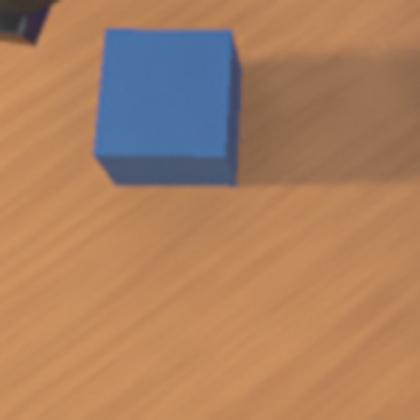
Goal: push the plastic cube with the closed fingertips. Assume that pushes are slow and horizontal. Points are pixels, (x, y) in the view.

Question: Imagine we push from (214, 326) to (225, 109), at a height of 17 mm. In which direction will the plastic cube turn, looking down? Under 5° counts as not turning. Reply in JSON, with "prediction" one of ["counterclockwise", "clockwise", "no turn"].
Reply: {"prediction": "counterclockwise"}
